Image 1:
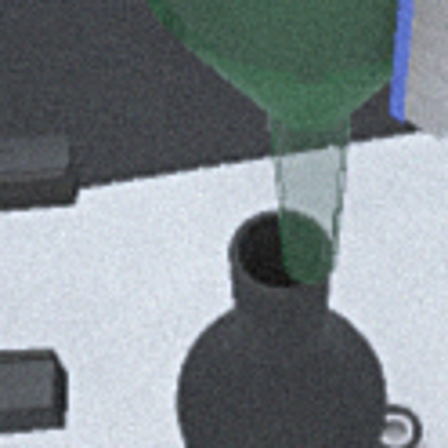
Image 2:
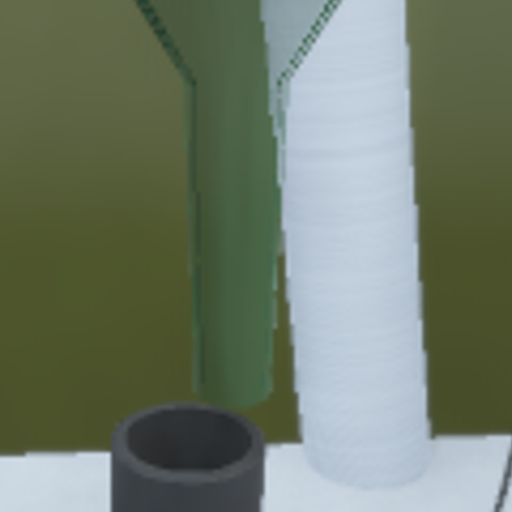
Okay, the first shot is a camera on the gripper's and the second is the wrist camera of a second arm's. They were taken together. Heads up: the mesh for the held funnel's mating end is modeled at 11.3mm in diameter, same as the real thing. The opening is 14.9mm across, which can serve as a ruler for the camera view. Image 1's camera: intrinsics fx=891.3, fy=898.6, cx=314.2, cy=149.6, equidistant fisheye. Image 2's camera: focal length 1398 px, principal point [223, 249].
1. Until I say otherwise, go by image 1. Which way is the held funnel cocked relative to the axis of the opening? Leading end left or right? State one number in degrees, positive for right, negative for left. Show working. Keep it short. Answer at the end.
Leading end at [310, 260]
50 mm back along its center line: [309, 34]
If it were straight, that would be at [320, 41]
The difference has a component of 11.5 px left
At about 8.11 px/mm, that's 11.5 / 8.11 = 1.4 mm
Its upper end leans asin(1.4 / 50) = 2° that way, so its leading end points right
Answer: 2
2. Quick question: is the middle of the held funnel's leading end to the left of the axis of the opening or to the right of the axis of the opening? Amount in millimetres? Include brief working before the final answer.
Leading end at [310, 260], opening at [280, 250]
Gap along the axis ≈ 4.3 mm
Pushed straight in, it lands at [310, 274]
Its miss has a component of 30.0 px right
Scale that way ≈ 5.82 px/mm
Offset = 30.0 / 5.82 = 5.2 mm
Answer: Right, 5.2 mm
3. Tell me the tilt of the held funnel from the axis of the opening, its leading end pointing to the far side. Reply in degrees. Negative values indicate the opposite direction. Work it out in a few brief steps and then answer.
Leading end at [310, 260]
50 mm back along its center line: [309, 34]
If it were straight, that would be at [320, 41]
The difference has a component of 7.4 px to the far side
At about 5.65 px/mm, that's 7.4 / 5.65 = 1.3 mm
Its upper end leans asin(1.3 / 50) = 1° that way, so its leading end points to the near side
Answer: -1
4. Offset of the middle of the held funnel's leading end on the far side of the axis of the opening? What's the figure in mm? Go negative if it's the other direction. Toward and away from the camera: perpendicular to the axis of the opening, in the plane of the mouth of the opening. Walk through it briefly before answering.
Image 1: leading end at [310, 260], opening at [280, 250]
Image 2: leading end at [232, 389], opening at [188, 438]
Let g be the gap along the axis, d the offset away from image 1's camera, and s the offset to the right in image 1
s ≈ 5.2 mm
In image 1 it looks -1.7 mm out along the axis: 0.54 g + 0.84 d - 0.03 s = -1.7
In image 2 it looks 6.0 mm out along the axis: 0.86 g + 0.05 d + 0.5 s = 6.0
Solving: g = 4.2 mm, d = -4.5 mm
Answer: -4.5
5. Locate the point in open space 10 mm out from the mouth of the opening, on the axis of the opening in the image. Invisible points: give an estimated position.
[280, 217]
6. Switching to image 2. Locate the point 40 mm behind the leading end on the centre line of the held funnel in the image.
[236, 64]
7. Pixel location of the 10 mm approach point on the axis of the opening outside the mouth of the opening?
[190, 362]
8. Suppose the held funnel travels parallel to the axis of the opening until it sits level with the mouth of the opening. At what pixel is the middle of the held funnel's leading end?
[231, 420]
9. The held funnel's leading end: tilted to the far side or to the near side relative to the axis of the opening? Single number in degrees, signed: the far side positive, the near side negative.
1
